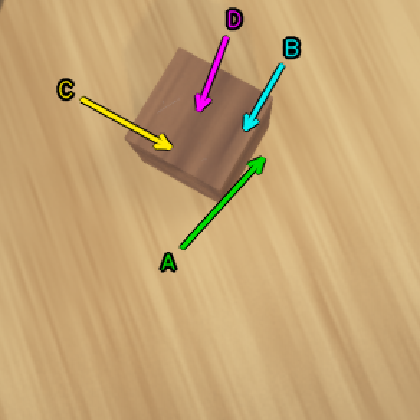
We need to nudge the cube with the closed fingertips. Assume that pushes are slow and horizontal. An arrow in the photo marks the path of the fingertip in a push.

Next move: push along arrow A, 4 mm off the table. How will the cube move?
It slides, and turns counterclockwise by about 65° (seen from above).
